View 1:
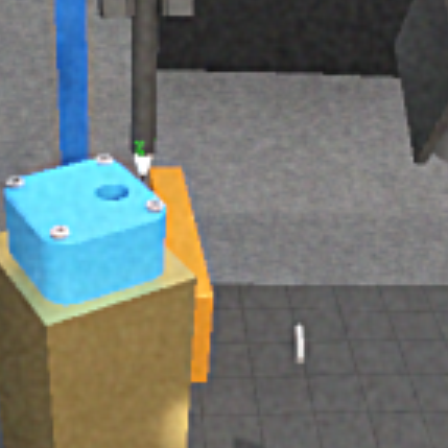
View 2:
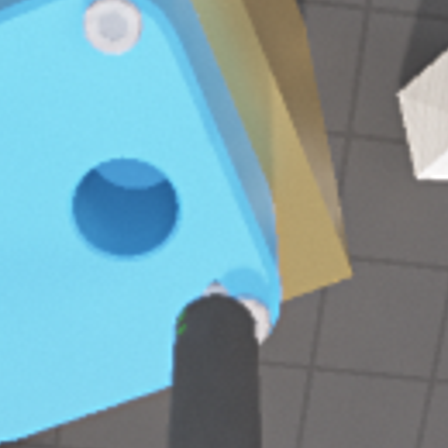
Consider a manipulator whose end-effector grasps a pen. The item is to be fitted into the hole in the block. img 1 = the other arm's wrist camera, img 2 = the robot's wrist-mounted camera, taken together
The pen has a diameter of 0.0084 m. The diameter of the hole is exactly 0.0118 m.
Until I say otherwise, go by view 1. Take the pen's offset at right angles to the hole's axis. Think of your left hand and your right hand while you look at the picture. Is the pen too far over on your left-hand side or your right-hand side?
It's too far over on the right-hand side.
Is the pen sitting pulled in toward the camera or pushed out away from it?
Pulled in toward the camera, 4 mm.
